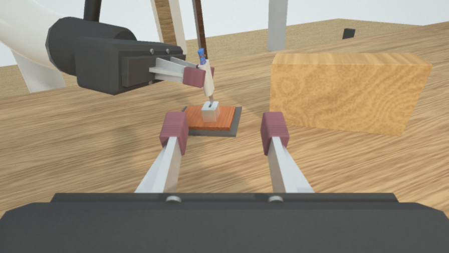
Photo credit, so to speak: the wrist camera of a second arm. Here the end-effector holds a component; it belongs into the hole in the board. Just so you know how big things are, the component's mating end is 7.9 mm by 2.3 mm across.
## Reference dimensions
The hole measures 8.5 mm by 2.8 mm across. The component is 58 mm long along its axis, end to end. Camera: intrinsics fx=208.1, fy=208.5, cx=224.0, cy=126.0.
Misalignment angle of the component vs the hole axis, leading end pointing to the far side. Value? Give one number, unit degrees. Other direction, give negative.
3
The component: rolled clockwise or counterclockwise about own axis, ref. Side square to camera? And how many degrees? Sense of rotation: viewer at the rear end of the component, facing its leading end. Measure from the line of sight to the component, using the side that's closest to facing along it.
Unclear from this view: probably between 26° clockwise and 39° counterclockwise. A closer look or another angle would help.
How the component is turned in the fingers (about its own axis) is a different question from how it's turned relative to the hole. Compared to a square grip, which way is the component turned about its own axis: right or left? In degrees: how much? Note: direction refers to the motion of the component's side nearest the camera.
Unclear from this view: probably between 12° left and 54° right. I'd look again from closer, or from another side.
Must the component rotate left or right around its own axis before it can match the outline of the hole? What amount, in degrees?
Unclear from this view: probably between 27° left and 39° right. I'd look again from closer, or from another side.
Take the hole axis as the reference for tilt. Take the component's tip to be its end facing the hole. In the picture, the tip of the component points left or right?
right
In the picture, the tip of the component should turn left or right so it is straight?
left
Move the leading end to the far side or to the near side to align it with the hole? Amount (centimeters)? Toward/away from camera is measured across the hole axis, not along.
Unclear from this view: probably between 0.50 cm to the near side and 0.70 cm to the far side. I'd look again from closer, or from another side.
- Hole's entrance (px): (210, 105)
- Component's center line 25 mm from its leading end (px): (207, 82)
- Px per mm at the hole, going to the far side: 0.4
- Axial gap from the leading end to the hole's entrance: 0.36 cm
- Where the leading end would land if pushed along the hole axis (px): (212, 105)
